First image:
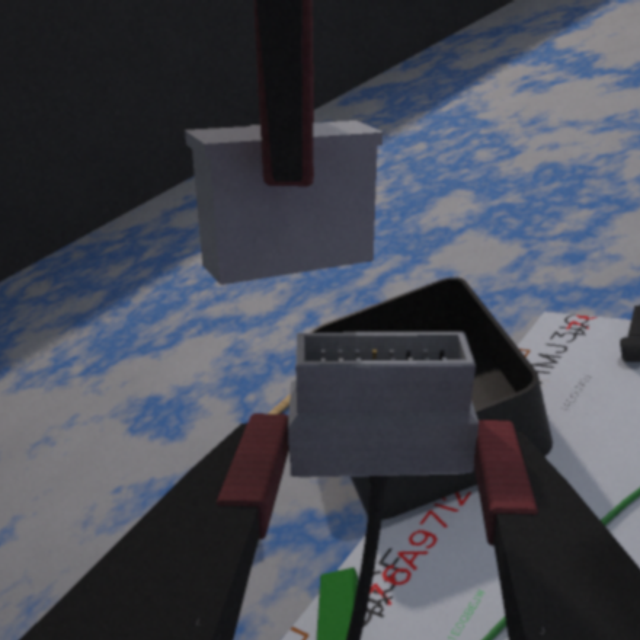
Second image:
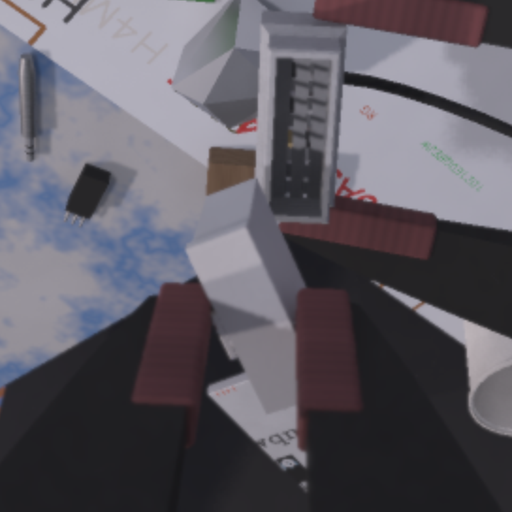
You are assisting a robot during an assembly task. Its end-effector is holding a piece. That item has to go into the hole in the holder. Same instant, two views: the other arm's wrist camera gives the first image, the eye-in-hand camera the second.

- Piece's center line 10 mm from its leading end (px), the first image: (288, 205)
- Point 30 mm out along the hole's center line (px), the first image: (390, 174)
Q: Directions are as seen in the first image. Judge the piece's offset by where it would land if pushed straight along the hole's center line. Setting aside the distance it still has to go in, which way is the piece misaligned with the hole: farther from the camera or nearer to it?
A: Farther
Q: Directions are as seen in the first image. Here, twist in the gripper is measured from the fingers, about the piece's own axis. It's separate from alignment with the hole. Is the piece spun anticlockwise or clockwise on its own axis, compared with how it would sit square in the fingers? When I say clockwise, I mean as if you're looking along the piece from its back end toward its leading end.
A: Anticlockwise
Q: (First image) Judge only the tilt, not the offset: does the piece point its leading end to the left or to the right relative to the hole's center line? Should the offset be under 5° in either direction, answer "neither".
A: neither
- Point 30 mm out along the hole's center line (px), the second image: (302, 211)
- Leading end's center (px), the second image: (265, 259)
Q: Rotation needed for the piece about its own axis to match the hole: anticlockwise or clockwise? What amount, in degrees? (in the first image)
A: 25.2° clockwise
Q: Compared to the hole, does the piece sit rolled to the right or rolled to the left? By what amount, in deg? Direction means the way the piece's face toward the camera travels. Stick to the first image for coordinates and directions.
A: 25.2° right
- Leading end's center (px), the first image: (290, 264)
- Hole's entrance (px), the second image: (299, 140)
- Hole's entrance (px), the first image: (384, 347)
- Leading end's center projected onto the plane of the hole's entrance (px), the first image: (292, 334)
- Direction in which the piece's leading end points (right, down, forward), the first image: [-0.06, 0.86, 0.51]
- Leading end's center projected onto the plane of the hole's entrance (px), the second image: (266, 225)
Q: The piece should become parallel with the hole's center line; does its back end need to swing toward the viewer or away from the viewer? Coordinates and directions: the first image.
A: Toward
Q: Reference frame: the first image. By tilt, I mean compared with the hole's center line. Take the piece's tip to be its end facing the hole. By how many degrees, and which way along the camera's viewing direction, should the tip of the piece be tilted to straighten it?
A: 2.2° away from the camera
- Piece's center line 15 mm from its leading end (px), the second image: (259, 303)
